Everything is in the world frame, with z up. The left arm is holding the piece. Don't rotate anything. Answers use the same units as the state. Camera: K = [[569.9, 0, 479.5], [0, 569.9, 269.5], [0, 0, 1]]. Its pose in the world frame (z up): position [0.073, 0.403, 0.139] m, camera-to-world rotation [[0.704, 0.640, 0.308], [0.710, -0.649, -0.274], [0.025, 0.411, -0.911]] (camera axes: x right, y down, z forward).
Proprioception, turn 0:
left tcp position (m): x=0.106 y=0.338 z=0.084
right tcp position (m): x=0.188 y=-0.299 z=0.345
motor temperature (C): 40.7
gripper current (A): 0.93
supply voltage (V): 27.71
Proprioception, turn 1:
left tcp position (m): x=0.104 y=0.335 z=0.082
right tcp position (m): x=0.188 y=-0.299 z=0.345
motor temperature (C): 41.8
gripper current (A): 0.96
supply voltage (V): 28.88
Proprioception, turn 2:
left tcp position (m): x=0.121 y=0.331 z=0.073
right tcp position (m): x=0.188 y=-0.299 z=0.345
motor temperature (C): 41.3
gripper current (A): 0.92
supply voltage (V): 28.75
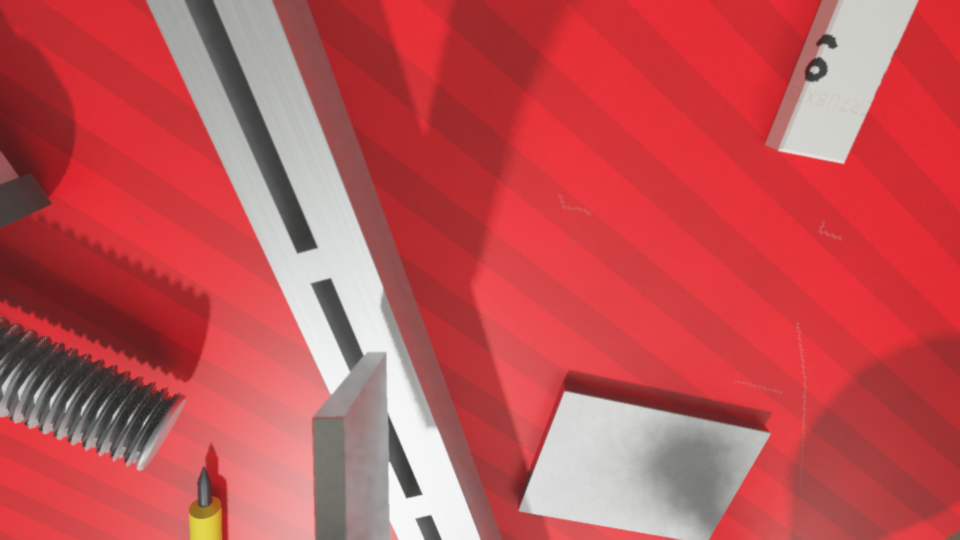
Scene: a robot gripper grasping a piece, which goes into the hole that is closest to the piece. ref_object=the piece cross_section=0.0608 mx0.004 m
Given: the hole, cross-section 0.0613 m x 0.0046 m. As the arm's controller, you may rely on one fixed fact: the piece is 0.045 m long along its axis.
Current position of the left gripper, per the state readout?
x=0.121 y=0.331 z=0.073
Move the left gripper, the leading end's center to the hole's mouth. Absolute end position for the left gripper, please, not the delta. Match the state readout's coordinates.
x=0.110 y=0.337 z=0.056
